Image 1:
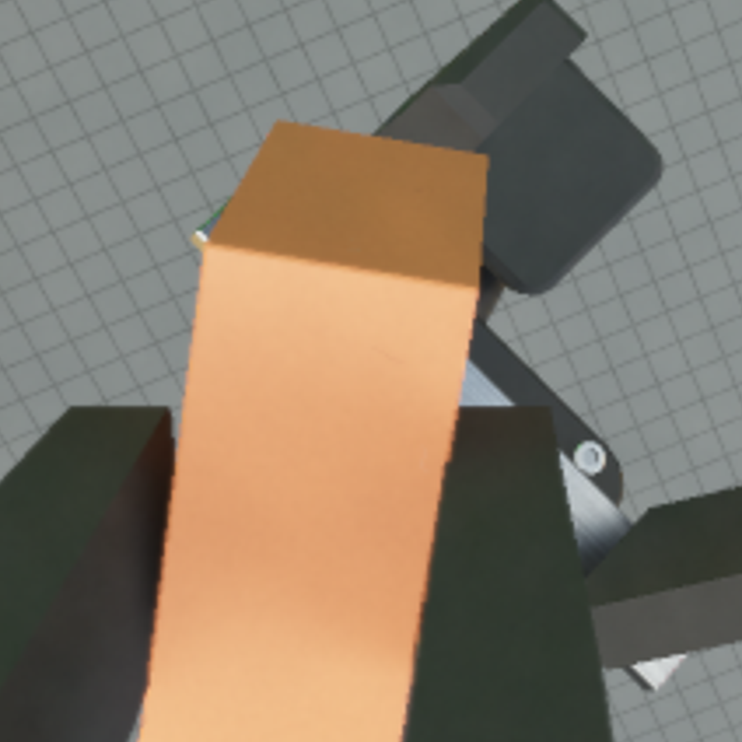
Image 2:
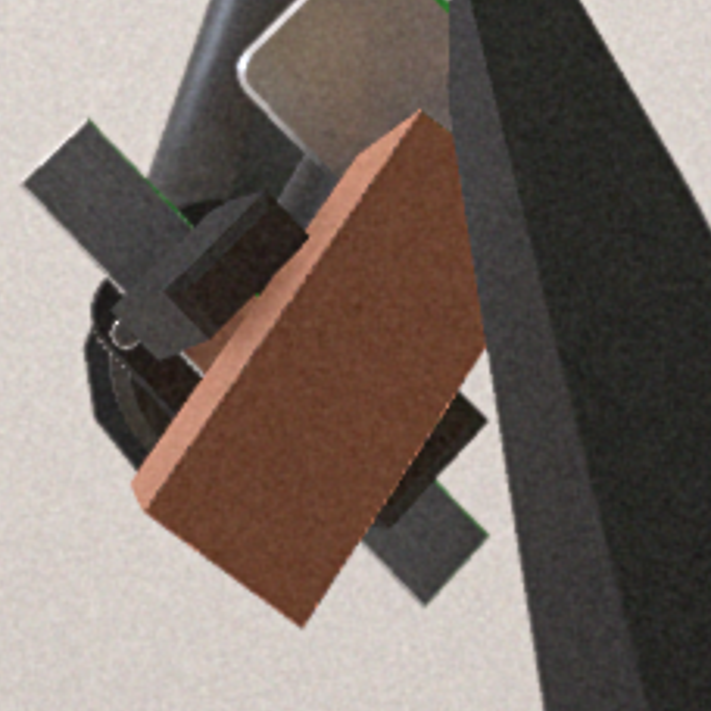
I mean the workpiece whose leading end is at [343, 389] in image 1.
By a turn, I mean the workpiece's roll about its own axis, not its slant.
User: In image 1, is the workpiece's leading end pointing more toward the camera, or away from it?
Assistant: away
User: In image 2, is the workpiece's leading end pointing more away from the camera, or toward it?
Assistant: toward
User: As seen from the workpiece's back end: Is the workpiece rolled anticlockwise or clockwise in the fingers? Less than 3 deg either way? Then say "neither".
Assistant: clockwise
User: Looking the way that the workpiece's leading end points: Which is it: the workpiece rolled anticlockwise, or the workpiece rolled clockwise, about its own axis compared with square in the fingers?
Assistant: clockwise
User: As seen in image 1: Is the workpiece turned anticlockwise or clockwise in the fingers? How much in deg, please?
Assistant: clockwise, 10 deg
